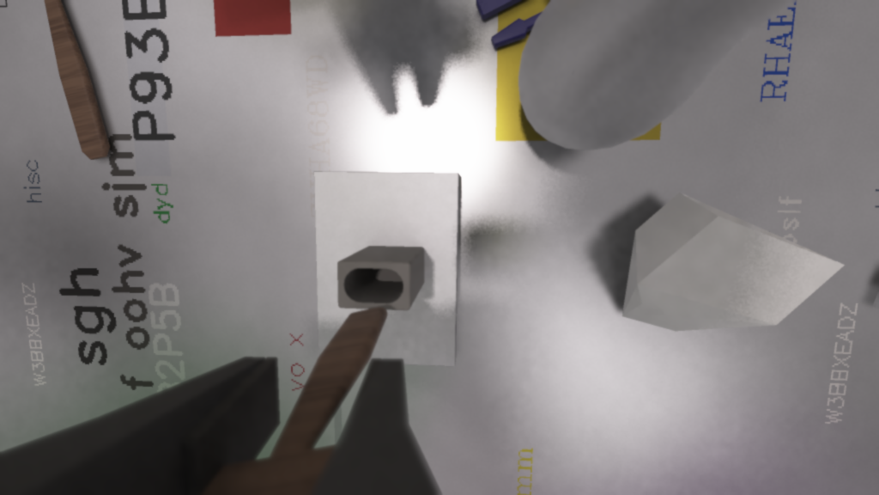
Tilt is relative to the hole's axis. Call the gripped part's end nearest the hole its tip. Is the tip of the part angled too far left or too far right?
Too far left
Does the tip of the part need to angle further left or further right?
Further right
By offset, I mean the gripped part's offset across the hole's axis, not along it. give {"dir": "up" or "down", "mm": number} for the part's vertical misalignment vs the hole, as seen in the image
{"dir": "down", "mm": 7.9}
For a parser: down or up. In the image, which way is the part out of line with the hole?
down
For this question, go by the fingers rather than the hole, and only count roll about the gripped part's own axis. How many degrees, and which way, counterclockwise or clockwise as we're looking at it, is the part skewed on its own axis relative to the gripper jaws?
12 degrees counterclockwise
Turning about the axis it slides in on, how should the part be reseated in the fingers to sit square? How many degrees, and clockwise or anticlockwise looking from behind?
12 degrees clockwise
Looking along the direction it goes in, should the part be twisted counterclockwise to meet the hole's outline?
No.
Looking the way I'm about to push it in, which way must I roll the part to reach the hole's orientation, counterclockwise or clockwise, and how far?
Clockwise, 12°.
